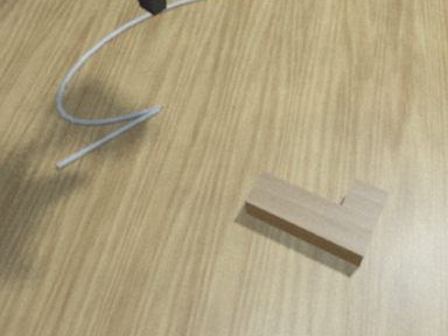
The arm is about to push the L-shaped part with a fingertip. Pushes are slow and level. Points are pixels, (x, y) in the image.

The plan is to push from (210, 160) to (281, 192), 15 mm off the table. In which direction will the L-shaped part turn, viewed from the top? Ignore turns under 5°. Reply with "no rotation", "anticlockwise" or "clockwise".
no rotation
